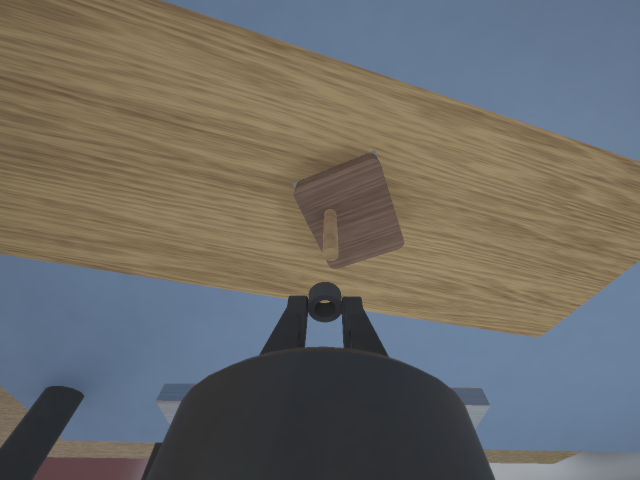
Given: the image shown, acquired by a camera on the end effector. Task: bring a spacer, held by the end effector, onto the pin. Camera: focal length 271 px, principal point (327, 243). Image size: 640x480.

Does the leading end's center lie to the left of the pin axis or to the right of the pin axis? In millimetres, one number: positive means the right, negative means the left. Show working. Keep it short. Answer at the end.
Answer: Leading end at (324, 294), pin at (330, 254)
Gap along the axis ≈ 26.7 mm
Pushed straight on, it lands at (325, 262)
Its miss has a component of 5.2 px to the left
Scale that way ≈ 1.76 px/mm
Offset = 5.2 / 1.76 = 3.0 mm
So: -3.0
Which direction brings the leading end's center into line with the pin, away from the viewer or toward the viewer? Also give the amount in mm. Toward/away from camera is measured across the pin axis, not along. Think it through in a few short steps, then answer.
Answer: Leading end at (324, 294), pin at (330, 254)
Gap along the axis ≈ 26.7 mm
Pushed straight on, it lands at (325, 262)
Its miss has a component of 7.8 px away from the viewer
Scale that way ≈ 1.44 px/mm
Offset = 7.8 / 1.44 = 5.4 mm
So: toward, 5.4 mm
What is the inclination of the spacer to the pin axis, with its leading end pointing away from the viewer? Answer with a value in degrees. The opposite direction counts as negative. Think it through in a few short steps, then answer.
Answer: If it were straight, the spacer would be seen about 43° from end-on
It's seen about 37° from end-on
Its back end leans 43 - 37 = 6° toward the viewer, so its leading end points away from the viewer
So: +6
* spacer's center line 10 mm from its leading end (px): (325, 308)
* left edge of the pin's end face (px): (322, 254)
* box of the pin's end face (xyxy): [322, 247, 338, 261]
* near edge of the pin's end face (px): (330, 247)
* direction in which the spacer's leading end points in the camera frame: [-0.02, -0.45, 0.89]
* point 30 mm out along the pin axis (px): (330, 291)
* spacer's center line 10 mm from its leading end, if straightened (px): (324, 310)
